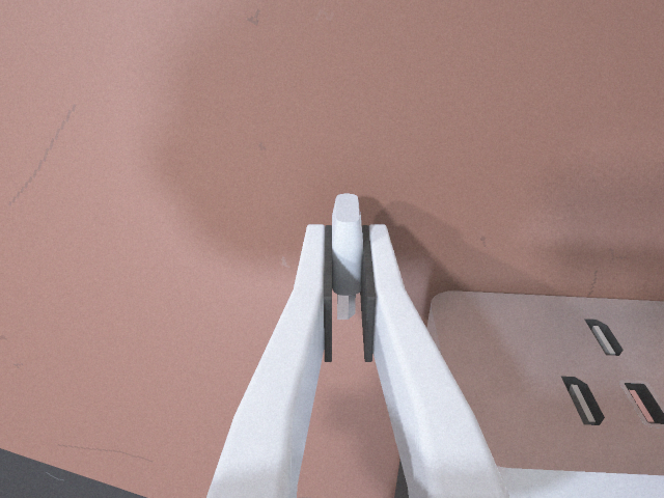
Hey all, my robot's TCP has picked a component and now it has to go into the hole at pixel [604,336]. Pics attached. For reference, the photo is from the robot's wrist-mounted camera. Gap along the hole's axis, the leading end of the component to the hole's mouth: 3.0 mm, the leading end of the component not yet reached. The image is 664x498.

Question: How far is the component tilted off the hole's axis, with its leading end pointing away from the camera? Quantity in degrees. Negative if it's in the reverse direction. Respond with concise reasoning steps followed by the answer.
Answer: Leading end at (345, 302)
20 mm back along its center line: (346, 237)
If it were straight, that would be at (350, 234)
The difference has a component of 4.0 px towards the camera
At about 2.18 px/mm, that's 4.0 / 2.18 = 1.8 mm
Its back end leans asin(1.8 / 20) = 5° that way, so its leading end points away from the camera
So: 5

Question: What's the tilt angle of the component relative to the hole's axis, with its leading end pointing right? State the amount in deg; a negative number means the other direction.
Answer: 1
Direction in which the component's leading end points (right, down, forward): [0.00, 0.83, 0.56]
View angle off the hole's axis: 57 degrees
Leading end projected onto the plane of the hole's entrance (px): (345, 311)
